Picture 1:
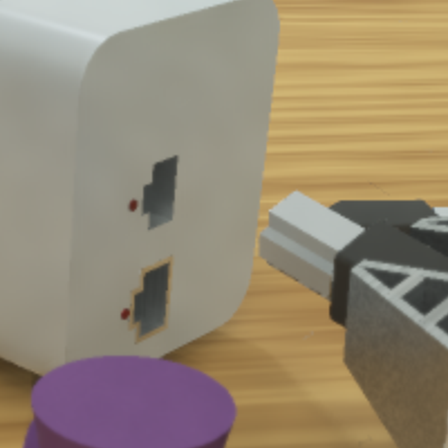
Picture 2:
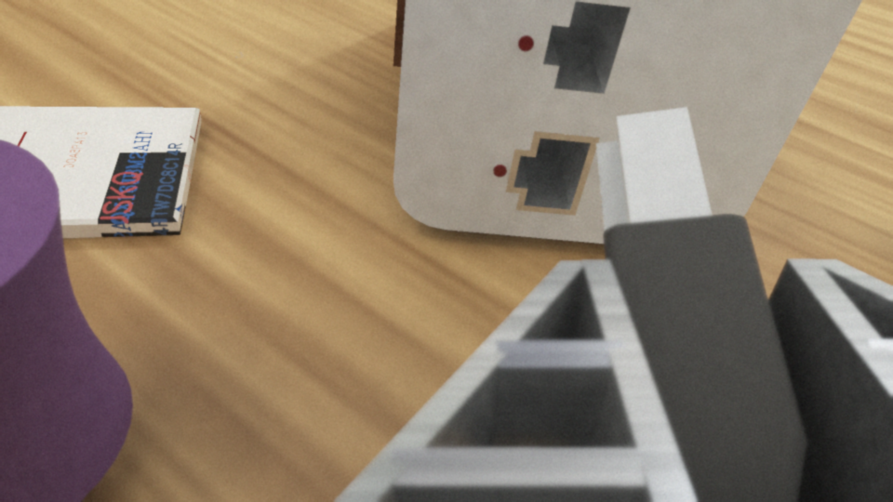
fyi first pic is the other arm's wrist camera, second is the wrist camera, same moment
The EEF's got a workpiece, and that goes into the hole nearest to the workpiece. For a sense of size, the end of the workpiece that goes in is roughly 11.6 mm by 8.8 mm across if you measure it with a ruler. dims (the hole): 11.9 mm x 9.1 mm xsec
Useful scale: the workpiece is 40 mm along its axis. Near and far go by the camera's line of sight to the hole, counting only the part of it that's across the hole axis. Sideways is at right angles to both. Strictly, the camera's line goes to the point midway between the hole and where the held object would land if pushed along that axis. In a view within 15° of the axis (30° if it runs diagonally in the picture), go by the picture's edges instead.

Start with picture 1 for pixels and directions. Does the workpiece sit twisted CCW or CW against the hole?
It sits twisted 20° CCW.
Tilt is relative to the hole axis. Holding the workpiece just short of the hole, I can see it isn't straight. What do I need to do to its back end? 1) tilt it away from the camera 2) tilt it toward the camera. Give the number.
2
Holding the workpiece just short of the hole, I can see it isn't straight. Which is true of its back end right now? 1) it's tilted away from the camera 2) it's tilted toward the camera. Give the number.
1
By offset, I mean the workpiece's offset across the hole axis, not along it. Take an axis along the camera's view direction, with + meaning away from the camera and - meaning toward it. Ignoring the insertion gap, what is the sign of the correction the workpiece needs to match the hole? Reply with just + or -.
-
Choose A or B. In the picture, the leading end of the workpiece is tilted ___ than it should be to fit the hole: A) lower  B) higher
B
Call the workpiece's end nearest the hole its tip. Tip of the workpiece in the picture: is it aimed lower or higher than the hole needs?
higher
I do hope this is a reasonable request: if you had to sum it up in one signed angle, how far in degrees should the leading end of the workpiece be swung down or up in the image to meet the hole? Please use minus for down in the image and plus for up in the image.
-10°
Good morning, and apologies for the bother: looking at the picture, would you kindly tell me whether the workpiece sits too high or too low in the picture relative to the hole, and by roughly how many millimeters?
Too high, by 1 mm
